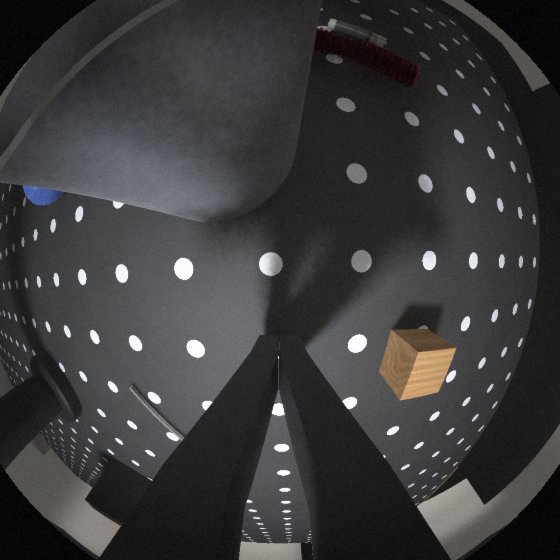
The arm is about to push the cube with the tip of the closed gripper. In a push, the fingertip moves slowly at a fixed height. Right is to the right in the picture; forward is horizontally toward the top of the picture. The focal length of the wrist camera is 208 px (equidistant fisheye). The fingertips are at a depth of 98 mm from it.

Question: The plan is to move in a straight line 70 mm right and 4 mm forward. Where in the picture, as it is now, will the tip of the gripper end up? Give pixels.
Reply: (406, 338)

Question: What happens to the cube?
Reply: It slides, and turns clockwise by about 20° (seen from above).
